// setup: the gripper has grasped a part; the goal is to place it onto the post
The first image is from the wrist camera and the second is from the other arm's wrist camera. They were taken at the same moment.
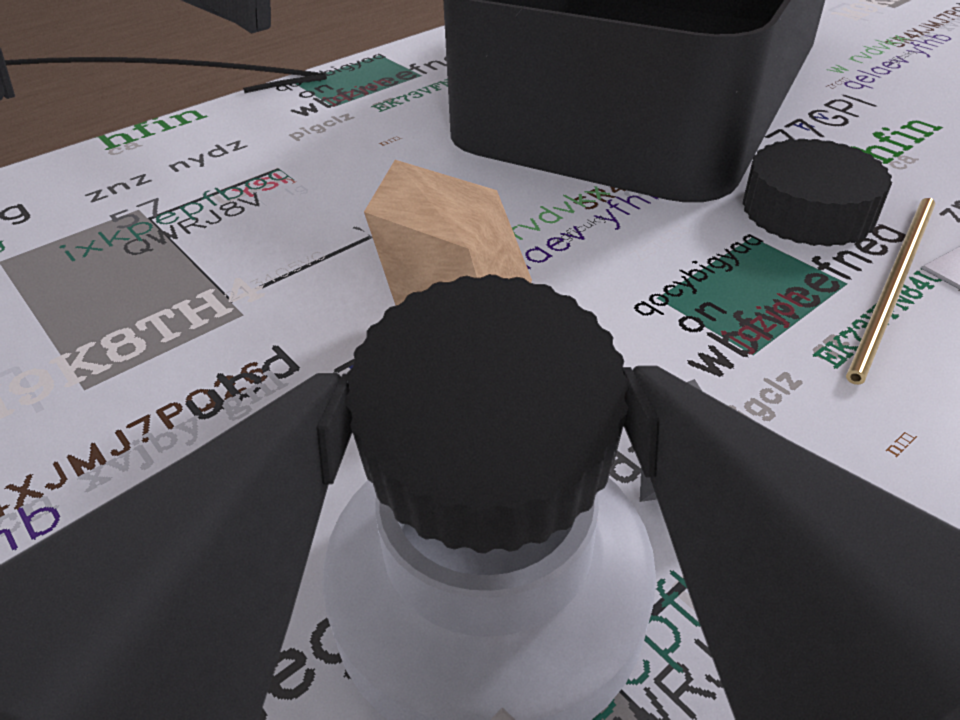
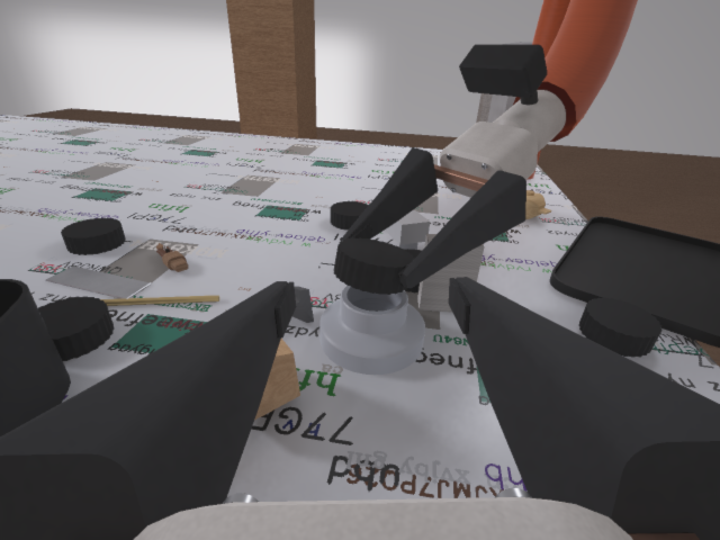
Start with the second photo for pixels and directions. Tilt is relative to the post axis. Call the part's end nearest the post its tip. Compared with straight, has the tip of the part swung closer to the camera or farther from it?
closer
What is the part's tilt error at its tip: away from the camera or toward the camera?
The tip is off by 8° toward the camera.
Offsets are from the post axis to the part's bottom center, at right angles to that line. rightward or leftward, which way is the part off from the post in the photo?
leftward
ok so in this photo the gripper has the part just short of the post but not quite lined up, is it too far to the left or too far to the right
too far to the left
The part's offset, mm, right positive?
-3.4 mm
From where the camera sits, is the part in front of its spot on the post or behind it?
in front
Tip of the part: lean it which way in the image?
Right
